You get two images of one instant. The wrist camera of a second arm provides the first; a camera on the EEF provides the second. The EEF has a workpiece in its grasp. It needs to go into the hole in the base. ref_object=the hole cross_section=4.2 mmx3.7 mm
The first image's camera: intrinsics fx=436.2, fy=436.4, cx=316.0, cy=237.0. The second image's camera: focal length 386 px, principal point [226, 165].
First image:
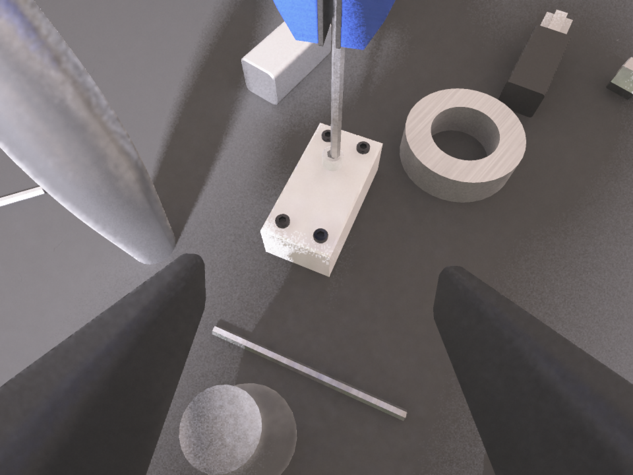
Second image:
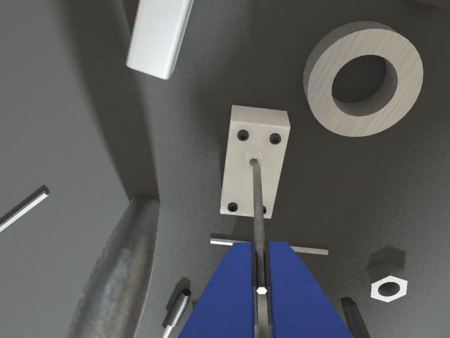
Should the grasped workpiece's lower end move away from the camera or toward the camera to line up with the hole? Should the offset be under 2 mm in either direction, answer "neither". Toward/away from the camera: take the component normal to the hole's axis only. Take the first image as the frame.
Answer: neither
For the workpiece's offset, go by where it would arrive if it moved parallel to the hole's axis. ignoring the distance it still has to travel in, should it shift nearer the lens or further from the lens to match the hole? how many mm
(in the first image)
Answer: further from the lens, 1.3 mm
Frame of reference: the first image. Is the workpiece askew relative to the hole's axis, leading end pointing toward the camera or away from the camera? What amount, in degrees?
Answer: 1° toward
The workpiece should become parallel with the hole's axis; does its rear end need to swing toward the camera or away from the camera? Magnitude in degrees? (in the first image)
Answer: 1° toward
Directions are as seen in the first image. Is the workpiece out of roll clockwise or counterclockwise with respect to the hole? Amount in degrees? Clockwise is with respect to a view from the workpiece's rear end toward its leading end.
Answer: Unclear from this view: somewhere between 13° clockwise and 17° counterclockwise. A closer look or another angle would help.
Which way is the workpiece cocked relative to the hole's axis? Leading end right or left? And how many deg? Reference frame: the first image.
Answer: 0°
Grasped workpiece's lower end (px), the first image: [335, 155]
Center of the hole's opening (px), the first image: [332, 153]
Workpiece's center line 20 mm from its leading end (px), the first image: [336, 112]
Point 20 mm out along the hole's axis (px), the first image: [334, 112]
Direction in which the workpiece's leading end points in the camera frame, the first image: [0.02, 0.46, 0.89]
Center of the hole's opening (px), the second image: [253, 162]
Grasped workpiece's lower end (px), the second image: [256, 165]
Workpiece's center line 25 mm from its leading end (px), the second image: [258, 201]
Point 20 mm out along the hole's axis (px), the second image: [255, 190]
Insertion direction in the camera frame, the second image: [0.03, -0.53, 0.85]
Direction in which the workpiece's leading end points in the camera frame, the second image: [0.05, -0.51, 0.86]
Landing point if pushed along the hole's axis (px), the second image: [256, 164]
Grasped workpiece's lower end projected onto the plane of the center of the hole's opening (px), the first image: [335, 156]
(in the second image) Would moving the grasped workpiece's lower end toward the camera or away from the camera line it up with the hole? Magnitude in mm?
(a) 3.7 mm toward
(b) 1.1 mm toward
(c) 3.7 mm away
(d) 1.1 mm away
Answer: b
